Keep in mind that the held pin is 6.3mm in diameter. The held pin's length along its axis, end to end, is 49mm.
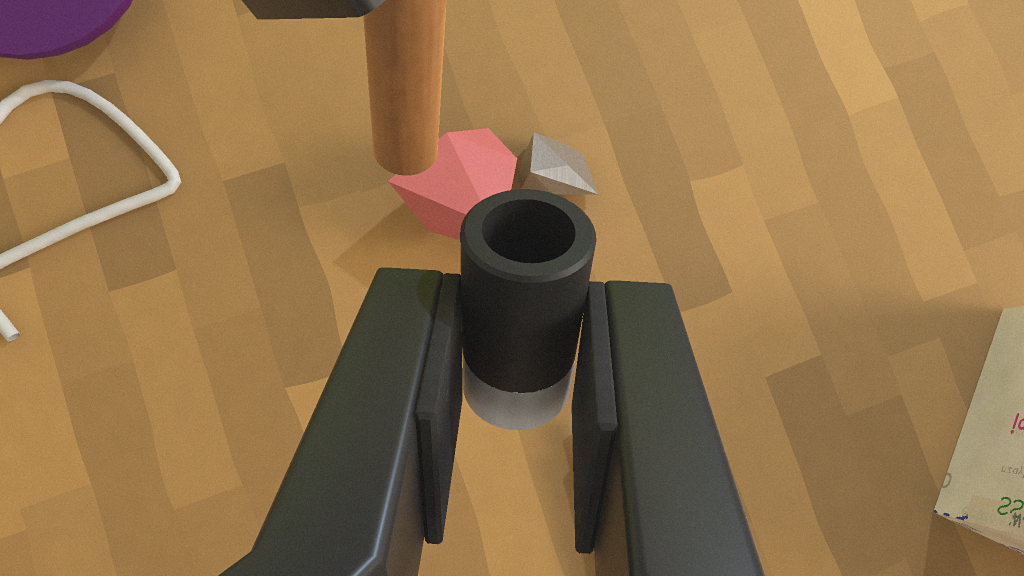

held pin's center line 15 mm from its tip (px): (404, 29)
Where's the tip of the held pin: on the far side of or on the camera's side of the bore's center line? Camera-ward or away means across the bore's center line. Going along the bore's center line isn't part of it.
far side
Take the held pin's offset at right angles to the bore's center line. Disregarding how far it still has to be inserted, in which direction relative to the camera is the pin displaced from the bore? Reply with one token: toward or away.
away
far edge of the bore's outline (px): (525, 199)
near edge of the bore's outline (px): (532, 263)
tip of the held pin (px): (405, 149)
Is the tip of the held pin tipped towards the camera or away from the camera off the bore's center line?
away
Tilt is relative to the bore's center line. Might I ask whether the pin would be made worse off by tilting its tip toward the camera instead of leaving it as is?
No
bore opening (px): (528, 229)
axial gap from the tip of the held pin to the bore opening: 1.0 mm
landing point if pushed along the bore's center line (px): (406, 157)
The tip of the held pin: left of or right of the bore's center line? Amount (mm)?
left, 11.4 mm
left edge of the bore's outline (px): (481, 230)
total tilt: 16°
